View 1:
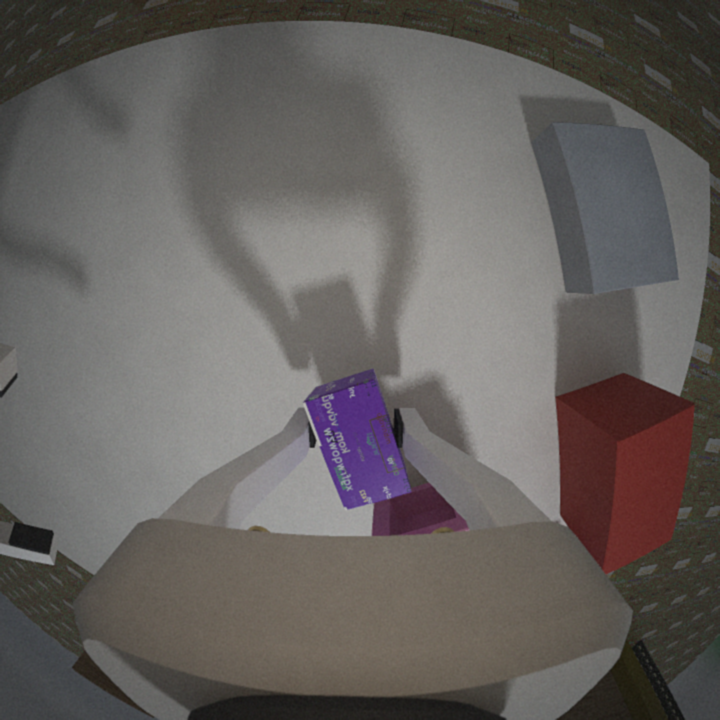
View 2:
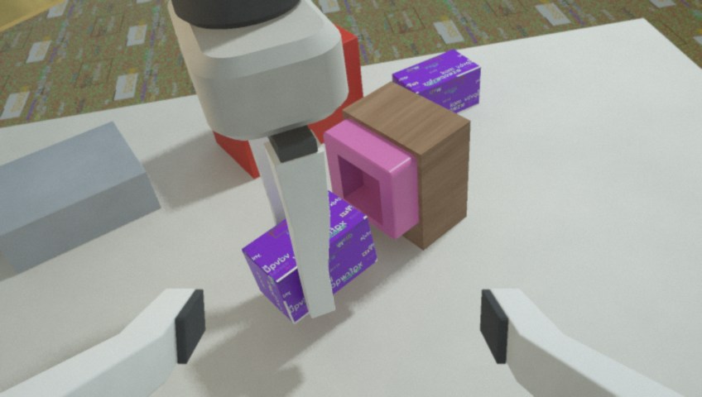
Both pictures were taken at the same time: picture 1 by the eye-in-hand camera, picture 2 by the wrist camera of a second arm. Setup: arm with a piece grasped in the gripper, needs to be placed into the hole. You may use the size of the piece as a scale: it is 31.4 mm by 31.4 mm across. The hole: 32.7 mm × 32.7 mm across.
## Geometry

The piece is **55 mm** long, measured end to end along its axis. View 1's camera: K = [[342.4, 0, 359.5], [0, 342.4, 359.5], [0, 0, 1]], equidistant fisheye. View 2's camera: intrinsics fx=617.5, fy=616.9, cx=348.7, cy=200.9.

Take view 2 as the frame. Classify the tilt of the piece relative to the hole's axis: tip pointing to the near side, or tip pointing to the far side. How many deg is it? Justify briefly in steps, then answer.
If it were straight, the piece would be seen about 65° from end-on
It's seen about 69° from end-on
Its back end leans 69 - 65 = 4° to the far side, so its tip points to the near side
Answer: Near side, 4 degrees
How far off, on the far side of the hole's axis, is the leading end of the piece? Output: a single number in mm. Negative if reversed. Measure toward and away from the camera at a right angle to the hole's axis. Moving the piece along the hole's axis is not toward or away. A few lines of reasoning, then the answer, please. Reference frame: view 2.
View 2: tip at (353,224), hole at (360,190)
View 1: tip at (377,486), hole at (420,508)
Let g be the gap along the axis, d the offset away from view 2's camera, and s the offset downward in view 2
s ≈ 12.8 mm
In view 2 it looks 12.8 mm out along the axis: 0.89 g + 0.46 d - 0.01 s = 12.8
In view 1 it looks -15.7 mm across the axis (right is positive): 0.74 d - 0.67 s = -15.7
Solving: g = 19.5 mm, d = -9.6 mm
Answer: -9.6
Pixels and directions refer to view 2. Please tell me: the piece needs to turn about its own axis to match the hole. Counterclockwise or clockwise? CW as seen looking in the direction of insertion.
Clockwise
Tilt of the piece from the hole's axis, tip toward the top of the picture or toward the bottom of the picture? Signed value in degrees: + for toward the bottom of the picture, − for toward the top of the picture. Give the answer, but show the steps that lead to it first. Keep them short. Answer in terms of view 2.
Tip at (353,224)
50 mm back along its center line: (275,281)
If it were straight, that would be at (275,279)
The difference has a component of 1.4 px toward the bottom of the picture
At about 2.08 px/mm, that's 1.4 / 2.08 = 0.7 mm
Its back end leans asin(0.7 / 50) = 1° that way, so its tip points toward the top of the picture
Answer: -1
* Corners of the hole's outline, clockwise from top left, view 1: (389,499), (446,481), (456,517), (389,537)
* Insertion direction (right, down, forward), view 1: [0.36, 0.92, 0.16]
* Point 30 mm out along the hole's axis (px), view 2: (317,219)
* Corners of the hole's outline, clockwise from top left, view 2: (337,154), (379,181), (383,226), (343,198)
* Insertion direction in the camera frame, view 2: [0.74, -0.51, 0.43]
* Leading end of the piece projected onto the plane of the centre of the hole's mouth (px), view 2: (380,205)
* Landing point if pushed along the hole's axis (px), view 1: (390,515)
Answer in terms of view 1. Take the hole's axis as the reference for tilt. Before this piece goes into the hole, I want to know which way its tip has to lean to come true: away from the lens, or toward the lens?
Away from the lens
